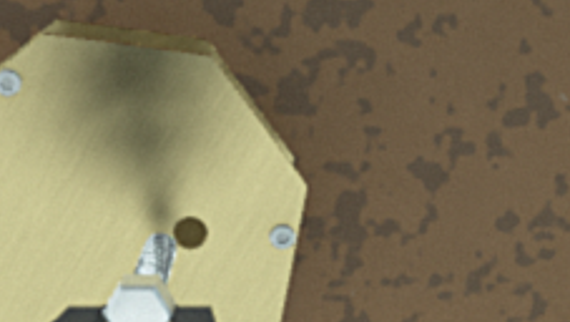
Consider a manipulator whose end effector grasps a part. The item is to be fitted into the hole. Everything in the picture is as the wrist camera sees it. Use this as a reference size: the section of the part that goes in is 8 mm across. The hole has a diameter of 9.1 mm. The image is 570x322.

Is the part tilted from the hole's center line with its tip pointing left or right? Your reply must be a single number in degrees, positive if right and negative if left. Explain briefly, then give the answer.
Tip at (161, 247)
30 mm back along its center line: (147, 287)
If it were straight, that would be at (160, 296)
The difference has a component of 12.8 px left
At about 4.62 px/mm, that's 12.8 / 4.62 = 2.8 mm
Its back end leans asin(2.8 / 30) = 5° that way, so its tip points right
So: 5
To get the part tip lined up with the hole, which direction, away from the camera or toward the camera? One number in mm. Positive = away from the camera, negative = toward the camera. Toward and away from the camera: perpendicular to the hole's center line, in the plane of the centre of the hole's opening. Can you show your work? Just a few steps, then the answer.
Tip at (161, 247), hole at (190, 233)
Gap along the axis ≈ 11.2 mm
Pushed straight in, it lands at (161, 231)
Its miss has a component of 2.2 px toward the camera
Scale that way ≈ 3.67 px/mm
Offset = 2.2 / 3.67 = 0.6 mm
So: 0.6
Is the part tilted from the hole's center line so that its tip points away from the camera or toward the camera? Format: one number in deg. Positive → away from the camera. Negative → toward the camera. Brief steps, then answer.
If it were straight, the part would be seen about 21° from end-on
It's seen about 18° from end-on
Its back end leans 21 - 18 = 3° toward the camera, so its tip points away from the camera
So: 3
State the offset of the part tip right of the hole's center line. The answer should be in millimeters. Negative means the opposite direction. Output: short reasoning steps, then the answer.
Tip at (161, 247), hole at (190, 233)
Gap along the axis ≈ 11.2 mm
Pushed straight in, it lands at (161, 231)
Its miss has a component of 28.9 px left
Scale that way ≈ 3.89 px/mm
Offset = 28.9 / 3.89 = 7.4 mm
So: -7.4
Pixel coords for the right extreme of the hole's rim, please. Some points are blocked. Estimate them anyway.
(208, 232)
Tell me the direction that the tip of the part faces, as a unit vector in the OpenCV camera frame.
[0.00, -0.34, 0.94]
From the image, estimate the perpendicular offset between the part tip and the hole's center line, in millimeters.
7.5 mm
